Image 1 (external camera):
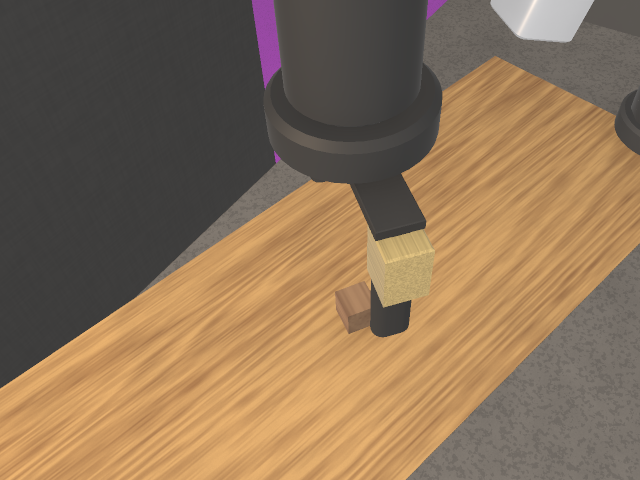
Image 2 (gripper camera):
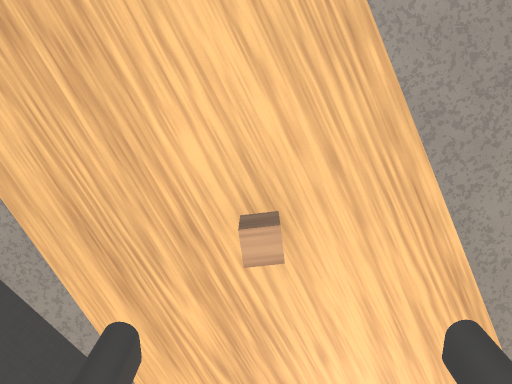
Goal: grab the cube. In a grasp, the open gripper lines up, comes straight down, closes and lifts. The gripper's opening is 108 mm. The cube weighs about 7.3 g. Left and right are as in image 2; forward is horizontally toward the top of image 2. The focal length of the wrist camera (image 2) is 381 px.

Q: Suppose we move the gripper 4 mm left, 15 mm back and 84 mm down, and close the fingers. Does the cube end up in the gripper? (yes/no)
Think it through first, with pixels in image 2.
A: Open fingertips: [179, 271] and [365, 269]
Their height above the table: 14 mm
Way in: clear.
The fingers overlap it by 8 mm from their tips.
They only catch its edge, so the first finger pushes it aside.
Answer: no
